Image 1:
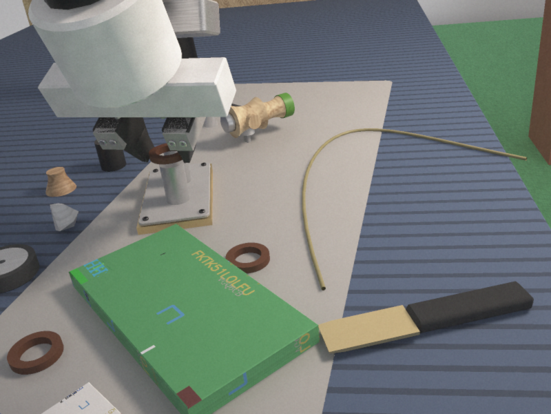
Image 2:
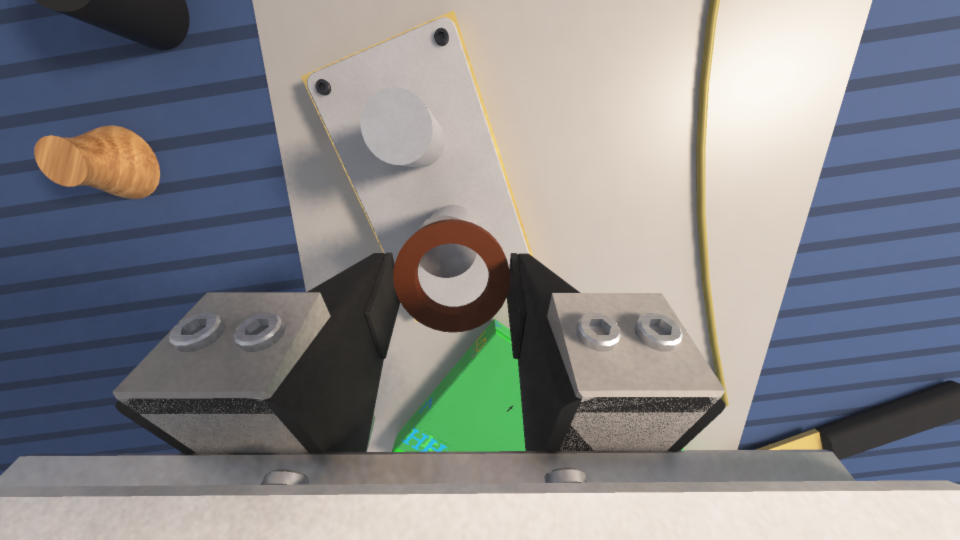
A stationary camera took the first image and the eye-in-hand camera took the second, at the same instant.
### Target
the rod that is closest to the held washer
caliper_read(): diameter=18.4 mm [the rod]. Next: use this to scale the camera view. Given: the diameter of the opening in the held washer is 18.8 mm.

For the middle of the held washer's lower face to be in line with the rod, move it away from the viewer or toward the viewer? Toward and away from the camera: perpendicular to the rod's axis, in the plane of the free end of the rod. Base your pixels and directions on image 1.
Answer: away
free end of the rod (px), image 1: [171, 163]
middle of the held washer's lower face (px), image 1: [169, 156]
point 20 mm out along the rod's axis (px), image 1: [166, 138]
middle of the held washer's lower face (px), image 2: [453, 274]
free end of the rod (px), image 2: [445, 247]
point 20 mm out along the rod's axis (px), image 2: [437, 267]
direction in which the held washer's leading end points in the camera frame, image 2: [-0.01, -0.29, 0.96]
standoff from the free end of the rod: 8 mm
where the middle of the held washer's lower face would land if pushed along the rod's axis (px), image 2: [455, 265]
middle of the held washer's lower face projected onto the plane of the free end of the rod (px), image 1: [171, 166]
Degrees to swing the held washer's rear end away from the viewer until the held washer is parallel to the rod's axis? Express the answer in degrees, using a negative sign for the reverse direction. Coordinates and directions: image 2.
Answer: 0
